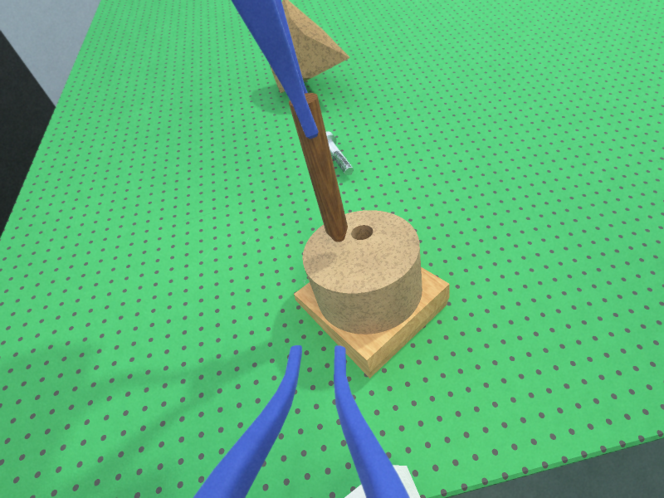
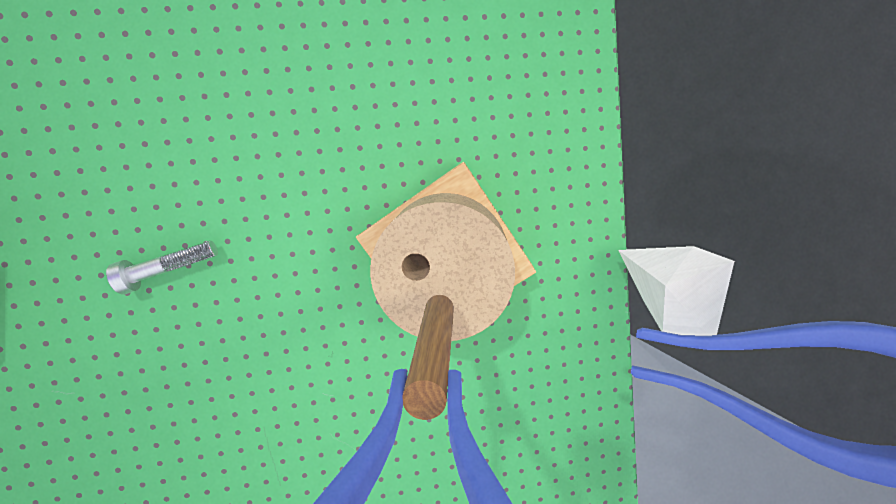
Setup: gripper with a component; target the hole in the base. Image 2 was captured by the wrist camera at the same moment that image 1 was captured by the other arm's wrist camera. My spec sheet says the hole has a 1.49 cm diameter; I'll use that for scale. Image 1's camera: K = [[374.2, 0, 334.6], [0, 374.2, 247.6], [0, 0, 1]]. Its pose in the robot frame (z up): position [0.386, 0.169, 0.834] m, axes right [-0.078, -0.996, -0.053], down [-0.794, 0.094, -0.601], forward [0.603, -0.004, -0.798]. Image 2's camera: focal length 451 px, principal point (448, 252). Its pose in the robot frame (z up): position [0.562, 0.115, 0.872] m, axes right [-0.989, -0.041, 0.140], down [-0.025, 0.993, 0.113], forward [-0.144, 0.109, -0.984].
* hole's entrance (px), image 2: (415, 267)
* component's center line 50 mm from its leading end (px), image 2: (433, 346)
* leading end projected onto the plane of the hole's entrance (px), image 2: (441, 294)
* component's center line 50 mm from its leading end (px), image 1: (321, 169)
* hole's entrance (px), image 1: (362, 232)
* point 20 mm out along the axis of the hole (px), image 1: (357, 209)
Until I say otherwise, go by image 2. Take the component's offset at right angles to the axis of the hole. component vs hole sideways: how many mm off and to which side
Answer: 17.1 mm, right
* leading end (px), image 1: (339, 237)
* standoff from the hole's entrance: 11.4 mm
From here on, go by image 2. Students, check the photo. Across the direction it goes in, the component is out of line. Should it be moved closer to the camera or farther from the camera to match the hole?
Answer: Closer
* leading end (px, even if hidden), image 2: (440, 302)
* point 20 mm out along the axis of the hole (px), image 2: (411, 278)
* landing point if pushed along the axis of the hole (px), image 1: (342, 250)
